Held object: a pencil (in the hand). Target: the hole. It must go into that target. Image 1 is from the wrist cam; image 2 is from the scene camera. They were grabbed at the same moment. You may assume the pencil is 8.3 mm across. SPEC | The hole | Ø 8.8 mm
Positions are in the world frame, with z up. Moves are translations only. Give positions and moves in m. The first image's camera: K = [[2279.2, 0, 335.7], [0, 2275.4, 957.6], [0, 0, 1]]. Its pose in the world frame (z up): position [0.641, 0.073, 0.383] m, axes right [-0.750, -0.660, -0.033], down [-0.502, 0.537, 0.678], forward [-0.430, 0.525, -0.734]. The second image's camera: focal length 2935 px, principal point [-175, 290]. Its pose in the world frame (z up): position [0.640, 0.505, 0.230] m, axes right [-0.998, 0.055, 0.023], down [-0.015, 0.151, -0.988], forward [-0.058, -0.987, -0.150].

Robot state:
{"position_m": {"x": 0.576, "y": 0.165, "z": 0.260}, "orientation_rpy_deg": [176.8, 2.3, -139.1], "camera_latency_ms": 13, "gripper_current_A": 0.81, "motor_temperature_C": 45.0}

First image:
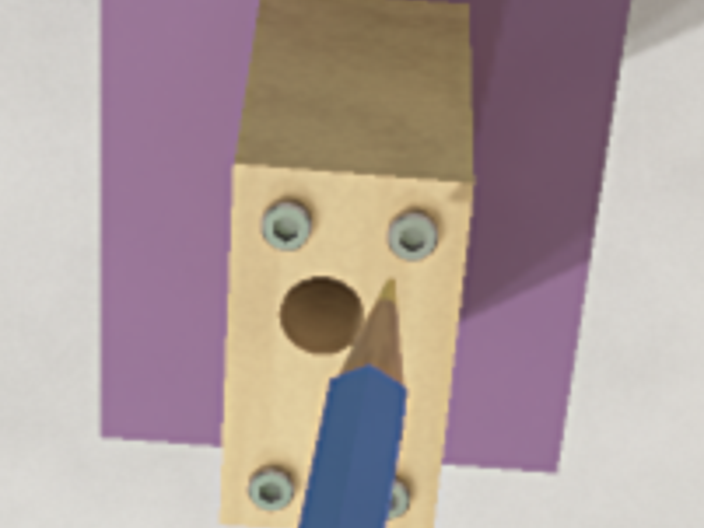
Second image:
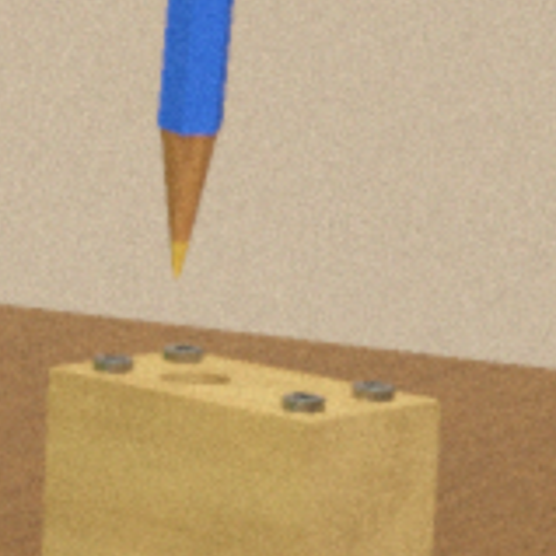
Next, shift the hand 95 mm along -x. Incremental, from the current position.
{"x": -0.095, "y": 0.000, "z": 0.000}
